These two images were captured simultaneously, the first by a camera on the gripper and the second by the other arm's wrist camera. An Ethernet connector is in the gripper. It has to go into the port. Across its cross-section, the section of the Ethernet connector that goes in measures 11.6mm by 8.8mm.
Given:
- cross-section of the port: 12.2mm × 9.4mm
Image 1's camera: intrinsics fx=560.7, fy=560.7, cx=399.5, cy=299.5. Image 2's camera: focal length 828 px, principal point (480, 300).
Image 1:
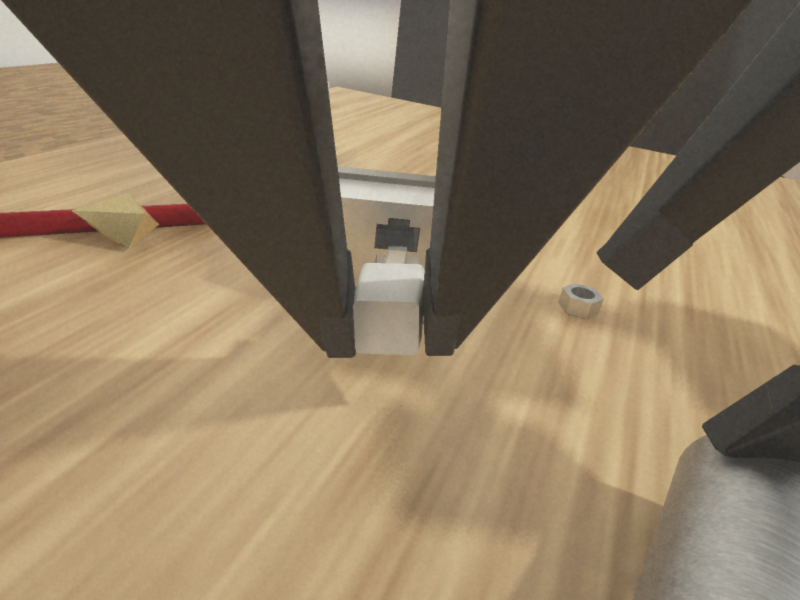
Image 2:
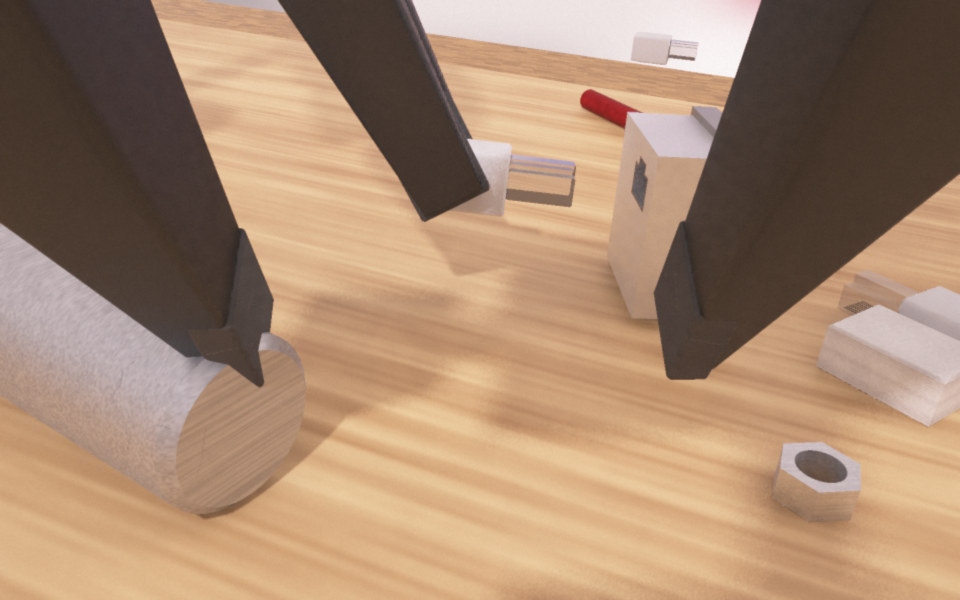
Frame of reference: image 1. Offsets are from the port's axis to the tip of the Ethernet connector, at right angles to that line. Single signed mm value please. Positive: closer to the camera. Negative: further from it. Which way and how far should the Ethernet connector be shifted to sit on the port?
1
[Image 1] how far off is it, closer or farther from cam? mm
farther, 1 mm
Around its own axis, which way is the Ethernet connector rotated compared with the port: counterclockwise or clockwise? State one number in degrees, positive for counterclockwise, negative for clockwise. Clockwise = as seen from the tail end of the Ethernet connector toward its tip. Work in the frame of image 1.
+7
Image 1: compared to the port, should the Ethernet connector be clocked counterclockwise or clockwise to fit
clockwise
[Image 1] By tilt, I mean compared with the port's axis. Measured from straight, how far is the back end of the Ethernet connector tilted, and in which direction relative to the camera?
3°, toward the camera
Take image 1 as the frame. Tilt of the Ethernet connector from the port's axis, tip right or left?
Right
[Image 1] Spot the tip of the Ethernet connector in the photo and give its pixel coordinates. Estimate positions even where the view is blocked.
(398, 264)
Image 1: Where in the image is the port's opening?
(397, 238)
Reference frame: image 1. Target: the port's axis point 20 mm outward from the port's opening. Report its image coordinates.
(398, 268)
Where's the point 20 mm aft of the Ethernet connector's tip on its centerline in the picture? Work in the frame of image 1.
(391, 297)
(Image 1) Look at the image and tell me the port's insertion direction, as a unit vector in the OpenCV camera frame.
[-0.03, -0.50, 0.86]
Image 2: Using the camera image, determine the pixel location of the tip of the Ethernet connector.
(572, 187)
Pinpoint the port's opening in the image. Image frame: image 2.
(639, 185)
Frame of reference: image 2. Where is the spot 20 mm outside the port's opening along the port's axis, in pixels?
(553, 182)
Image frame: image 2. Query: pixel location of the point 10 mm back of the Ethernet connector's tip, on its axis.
(529, 182)
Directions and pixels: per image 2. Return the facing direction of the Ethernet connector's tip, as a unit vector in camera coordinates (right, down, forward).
[0.99, 0.12, -0.01]
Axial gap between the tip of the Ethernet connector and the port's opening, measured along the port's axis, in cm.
1.6 cm
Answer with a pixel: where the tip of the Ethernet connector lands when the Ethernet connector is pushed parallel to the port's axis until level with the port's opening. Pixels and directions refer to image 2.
(638, 190)
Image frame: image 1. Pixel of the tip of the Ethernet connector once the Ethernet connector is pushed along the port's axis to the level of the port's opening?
(396, 241)
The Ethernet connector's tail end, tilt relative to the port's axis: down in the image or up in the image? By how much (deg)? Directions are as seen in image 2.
4° up
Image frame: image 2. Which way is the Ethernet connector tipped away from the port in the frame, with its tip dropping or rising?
dropping
